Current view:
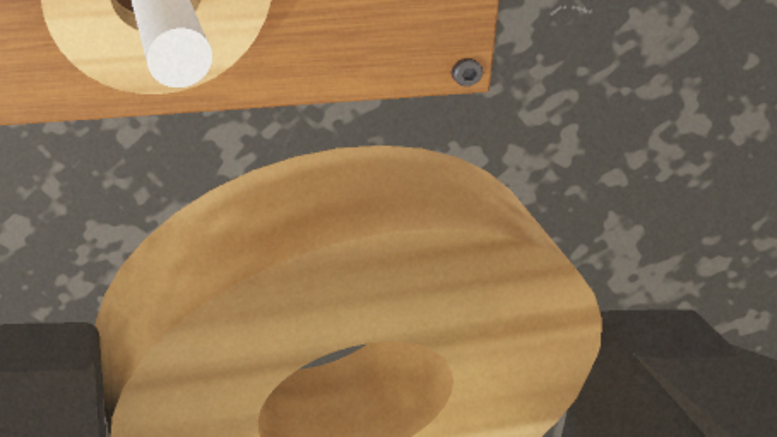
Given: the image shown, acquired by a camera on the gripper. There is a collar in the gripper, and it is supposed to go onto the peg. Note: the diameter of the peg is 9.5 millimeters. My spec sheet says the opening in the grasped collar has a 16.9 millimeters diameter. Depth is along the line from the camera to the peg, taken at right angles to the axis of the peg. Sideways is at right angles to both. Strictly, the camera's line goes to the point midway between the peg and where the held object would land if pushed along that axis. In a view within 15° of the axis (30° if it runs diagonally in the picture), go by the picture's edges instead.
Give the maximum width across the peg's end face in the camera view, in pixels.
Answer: 65 px
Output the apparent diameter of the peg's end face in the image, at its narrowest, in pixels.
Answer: 58 px
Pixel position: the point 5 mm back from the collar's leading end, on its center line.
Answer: (335, 362)
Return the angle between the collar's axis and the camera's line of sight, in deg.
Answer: 57°
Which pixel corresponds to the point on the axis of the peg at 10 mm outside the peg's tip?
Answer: (190, 90)
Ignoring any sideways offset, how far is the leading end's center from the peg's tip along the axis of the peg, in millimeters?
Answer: 45.4 mm
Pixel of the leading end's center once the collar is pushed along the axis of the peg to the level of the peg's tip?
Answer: (219, 89)
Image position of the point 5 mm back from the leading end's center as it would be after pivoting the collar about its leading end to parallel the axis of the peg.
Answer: (330, 355)
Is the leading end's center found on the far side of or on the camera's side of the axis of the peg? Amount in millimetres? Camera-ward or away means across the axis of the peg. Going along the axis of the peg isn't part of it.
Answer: far side, 7.0 mm
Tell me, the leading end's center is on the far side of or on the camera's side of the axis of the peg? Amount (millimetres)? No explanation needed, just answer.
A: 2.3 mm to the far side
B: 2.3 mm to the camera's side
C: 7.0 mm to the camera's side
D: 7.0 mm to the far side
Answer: D
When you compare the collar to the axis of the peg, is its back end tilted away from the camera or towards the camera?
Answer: away
